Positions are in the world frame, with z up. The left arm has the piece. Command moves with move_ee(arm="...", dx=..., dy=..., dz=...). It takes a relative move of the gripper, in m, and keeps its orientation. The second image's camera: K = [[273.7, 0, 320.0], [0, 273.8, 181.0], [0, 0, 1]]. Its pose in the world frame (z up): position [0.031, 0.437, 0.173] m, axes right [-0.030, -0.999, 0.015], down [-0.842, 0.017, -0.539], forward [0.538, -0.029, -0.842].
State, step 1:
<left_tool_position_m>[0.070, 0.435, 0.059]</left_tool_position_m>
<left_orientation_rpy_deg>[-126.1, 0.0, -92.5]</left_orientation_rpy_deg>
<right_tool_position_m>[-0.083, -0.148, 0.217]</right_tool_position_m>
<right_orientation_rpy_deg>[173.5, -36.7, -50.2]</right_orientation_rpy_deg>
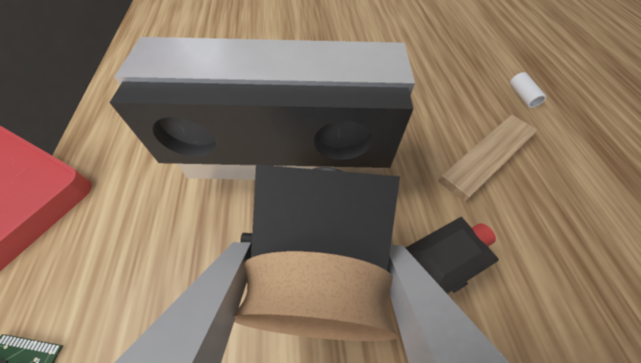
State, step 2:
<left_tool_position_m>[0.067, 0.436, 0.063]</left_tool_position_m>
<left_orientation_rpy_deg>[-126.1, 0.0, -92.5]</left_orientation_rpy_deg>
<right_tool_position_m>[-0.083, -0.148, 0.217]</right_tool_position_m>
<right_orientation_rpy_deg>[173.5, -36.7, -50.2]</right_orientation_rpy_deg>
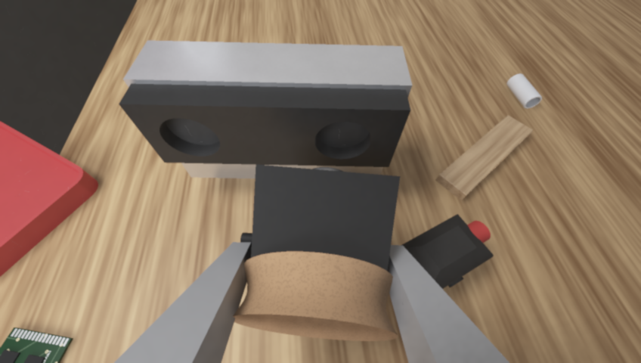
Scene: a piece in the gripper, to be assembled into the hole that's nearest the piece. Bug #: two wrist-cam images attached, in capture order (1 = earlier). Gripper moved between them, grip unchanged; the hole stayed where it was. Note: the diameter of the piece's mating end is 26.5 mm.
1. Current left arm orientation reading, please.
[-126.1, 0.0, -92.5]
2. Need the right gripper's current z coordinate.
0.217 m
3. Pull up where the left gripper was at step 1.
[0.070, 0.435, 0.059]
